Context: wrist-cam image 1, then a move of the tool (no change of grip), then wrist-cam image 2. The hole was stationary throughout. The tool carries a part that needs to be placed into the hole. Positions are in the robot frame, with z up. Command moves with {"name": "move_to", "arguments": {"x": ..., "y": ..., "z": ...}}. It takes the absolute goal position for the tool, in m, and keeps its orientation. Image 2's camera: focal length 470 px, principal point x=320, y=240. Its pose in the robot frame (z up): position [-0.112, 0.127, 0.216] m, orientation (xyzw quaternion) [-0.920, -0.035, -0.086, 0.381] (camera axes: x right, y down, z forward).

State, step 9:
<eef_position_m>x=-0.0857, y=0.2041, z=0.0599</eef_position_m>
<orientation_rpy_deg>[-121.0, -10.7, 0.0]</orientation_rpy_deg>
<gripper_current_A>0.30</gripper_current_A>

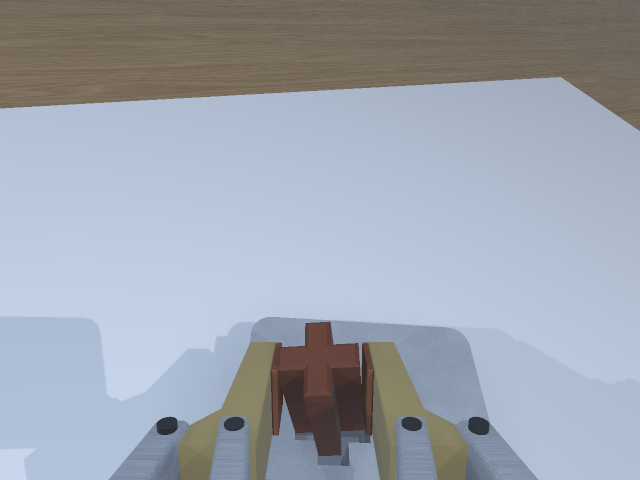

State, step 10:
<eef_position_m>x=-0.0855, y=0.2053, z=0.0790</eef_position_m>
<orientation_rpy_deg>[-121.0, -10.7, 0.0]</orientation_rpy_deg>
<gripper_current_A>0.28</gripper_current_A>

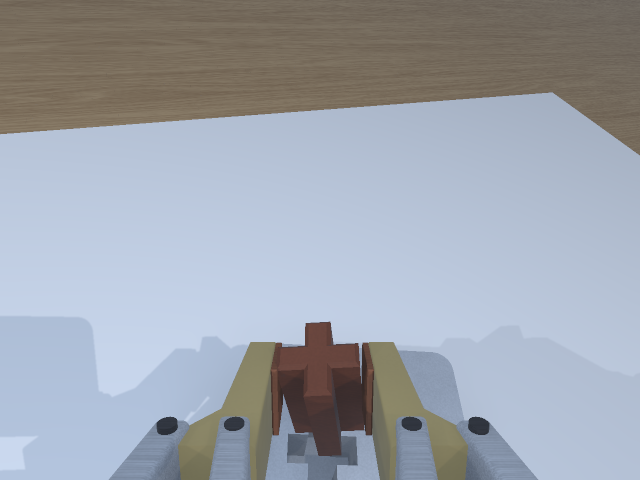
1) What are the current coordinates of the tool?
x=-0.0855, y=0.2053, z=0.0790

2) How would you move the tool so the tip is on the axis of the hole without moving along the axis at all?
{"name": "move_to", "arguments": {"x": -0.0855, "y": 0.2051, "z": 0.0790}}

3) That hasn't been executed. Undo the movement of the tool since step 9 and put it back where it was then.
{"name": "move_to", "arguments": {"x": -0.0857, "y": 0.2041, "z": 0.0599}}
